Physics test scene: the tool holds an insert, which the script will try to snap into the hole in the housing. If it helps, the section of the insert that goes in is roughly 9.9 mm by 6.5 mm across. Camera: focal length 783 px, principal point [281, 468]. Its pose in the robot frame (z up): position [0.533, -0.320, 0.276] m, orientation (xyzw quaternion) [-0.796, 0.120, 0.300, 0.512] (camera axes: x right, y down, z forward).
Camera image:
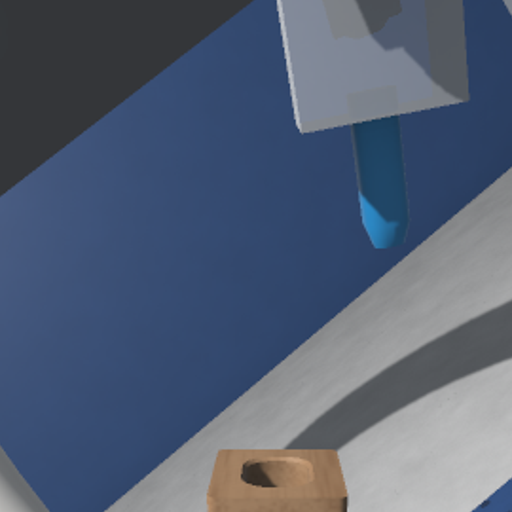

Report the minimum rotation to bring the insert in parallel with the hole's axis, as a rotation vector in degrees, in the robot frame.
[-9, 9, 5]
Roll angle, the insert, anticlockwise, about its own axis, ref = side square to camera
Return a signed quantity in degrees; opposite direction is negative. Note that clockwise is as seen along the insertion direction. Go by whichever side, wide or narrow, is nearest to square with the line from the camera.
6
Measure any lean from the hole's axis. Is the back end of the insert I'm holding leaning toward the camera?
Yes.
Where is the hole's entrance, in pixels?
[277, 471]
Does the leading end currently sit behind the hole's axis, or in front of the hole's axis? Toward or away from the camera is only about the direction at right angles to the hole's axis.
Behind
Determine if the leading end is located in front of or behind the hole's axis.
Behind
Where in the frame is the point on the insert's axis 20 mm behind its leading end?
[371, 97]
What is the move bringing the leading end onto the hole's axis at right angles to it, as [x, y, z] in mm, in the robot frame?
[-7.1, -32.0, 11.6]
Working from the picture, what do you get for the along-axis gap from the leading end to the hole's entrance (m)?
0.0260 m
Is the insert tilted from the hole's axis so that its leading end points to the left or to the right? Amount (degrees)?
Right, 10°
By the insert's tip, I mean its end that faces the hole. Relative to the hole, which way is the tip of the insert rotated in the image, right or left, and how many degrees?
Right, 10 degrees
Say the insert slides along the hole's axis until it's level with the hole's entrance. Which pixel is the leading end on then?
[380, 412]
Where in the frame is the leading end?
[388, 242]
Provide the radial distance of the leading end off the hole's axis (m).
0.0348 m
